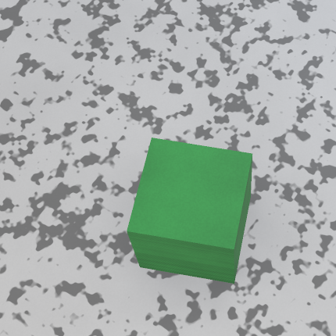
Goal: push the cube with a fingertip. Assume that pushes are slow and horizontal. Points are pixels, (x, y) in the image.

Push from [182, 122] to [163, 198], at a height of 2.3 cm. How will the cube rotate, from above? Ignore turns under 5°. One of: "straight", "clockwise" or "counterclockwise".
counterclockwise
